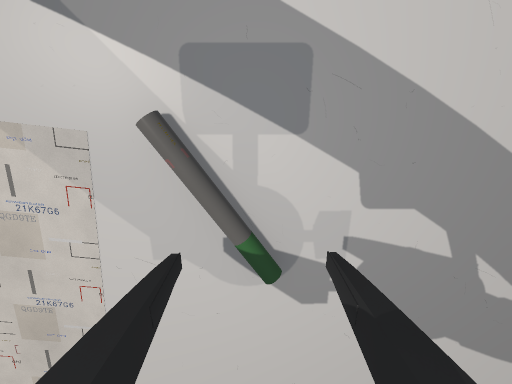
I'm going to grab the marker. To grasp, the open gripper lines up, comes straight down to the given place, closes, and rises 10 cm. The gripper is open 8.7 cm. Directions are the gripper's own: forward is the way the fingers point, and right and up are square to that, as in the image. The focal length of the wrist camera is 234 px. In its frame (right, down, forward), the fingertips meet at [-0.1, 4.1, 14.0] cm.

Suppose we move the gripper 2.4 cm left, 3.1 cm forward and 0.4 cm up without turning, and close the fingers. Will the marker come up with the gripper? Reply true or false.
true

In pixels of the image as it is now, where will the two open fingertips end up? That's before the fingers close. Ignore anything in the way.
[159, 230] and [280, 229]
